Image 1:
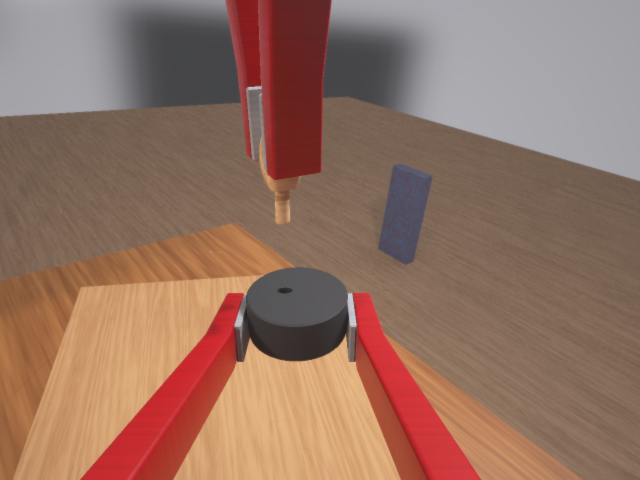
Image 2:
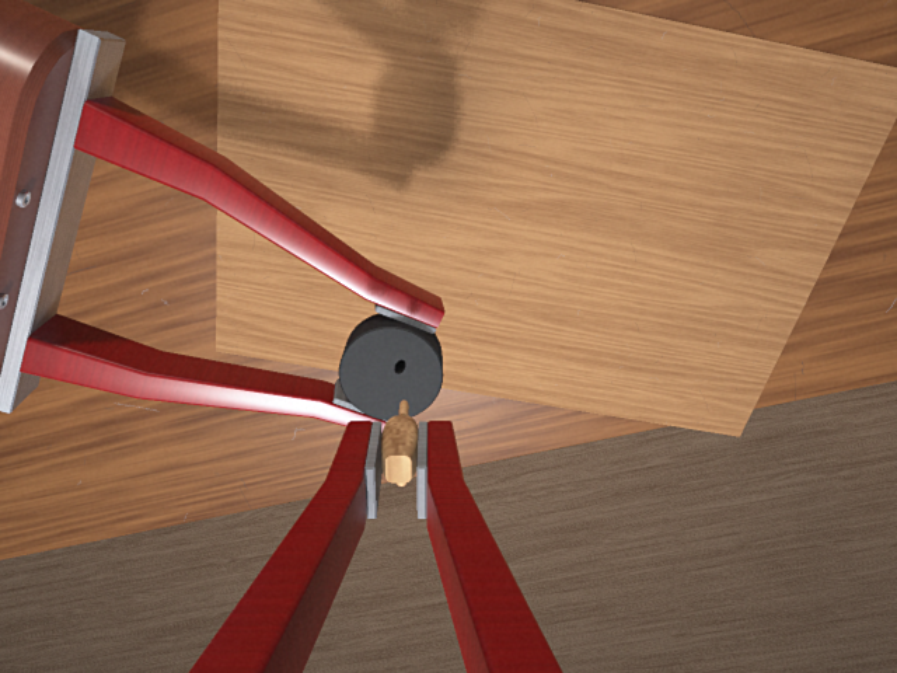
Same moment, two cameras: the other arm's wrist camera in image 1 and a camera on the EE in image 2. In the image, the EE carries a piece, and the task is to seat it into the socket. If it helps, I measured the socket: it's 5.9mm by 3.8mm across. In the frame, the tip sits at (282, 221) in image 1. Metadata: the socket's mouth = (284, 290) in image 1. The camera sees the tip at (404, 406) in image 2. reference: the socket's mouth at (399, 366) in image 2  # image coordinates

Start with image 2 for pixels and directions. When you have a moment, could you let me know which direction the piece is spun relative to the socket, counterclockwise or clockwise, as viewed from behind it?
Counterclockwise

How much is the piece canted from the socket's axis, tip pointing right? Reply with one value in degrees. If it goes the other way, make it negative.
0

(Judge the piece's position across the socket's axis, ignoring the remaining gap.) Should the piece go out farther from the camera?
No

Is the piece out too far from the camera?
Yes

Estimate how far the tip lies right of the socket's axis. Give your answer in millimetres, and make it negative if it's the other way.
2.8
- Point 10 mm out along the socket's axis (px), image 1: (284, 267)
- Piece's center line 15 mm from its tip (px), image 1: (281, 181)
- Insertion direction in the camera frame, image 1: [0.00, 0.88, 0.47]
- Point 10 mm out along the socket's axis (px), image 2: (398, 379)
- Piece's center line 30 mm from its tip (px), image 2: (399, 461)
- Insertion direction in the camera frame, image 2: [-0.02, -0.38, 0.92]
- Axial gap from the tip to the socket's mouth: 27.1 mm
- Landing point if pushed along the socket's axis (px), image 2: (407, 370)
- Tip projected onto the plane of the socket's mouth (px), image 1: (285, 286)
